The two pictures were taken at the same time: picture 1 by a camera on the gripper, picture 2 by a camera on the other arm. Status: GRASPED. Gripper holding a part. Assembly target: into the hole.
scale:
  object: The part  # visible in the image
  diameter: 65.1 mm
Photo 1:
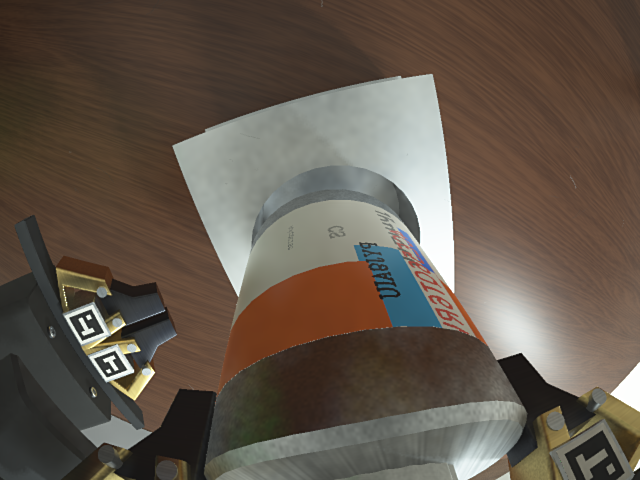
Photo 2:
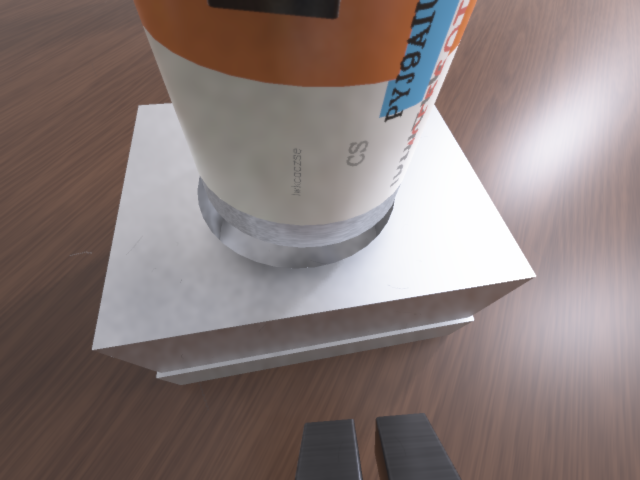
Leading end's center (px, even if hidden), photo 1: (332, 266)
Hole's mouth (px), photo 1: (337, 250)
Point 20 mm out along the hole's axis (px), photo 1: (342, 277)
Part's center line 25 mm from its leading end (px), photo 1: (340, 307)
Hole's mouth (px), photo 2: (298, 180)
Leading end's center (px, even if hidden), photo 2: (303, 169)
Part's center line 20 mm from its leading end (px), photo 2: (304, 118)
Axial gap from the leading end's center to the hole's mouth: 8.8 mm
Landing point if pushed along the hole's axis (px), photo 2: (303, 186)
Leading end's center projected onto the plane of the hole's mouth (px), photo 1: (330, 254)

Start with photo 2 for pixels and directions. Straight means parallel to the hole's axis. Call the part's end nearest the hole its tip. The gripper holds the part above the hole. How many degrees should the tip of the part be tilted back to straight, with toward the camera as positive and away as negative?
-2°

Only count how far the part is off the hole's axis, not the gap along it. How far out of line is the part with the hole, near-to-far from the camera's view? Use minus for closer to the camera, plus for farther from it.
-3.1 mm

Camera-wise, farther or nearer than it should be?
Nearer

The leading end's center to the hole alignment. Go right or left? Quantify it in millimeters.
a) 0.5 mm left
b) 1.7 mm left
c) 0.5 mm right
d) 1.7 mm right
b

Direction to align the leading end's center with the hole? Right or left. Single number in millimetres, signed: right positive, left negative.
-1.7

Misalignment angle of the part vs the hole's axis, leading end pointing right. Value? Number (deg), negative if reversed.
-1

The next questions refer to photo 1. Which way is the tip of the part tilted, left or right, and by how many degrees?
Left, 2 degrees

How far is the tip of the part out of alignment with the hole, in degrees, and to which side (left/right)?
2 degrees, left
